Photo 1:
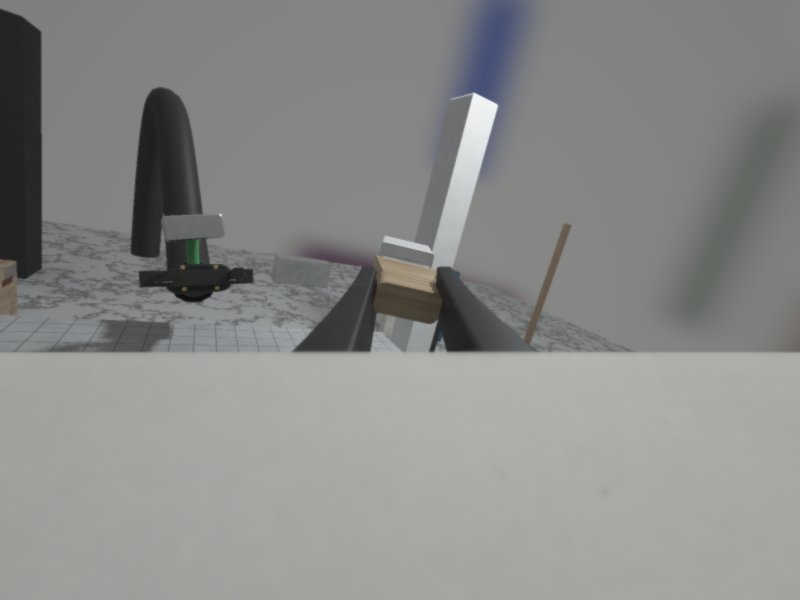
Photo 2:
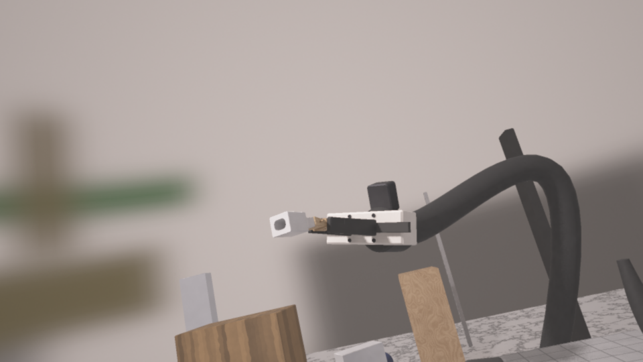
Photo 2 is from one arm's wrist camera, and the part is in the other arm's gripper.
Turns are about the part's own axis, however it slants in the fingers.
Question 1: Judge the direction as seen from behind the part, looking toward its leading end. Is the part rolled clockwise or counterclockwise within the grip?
clockwise
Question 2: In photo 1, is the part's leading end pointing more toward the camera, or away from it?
away
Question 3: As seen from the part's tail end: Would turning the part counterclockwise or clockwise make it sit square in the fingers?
counterclockwise
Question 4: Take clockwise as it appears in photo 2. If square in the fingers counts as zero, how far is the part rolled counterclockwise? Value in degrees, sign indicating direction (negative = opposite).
14
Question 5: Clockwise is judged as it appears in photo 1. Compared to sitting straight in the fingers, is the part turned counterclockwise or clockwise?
clockwise
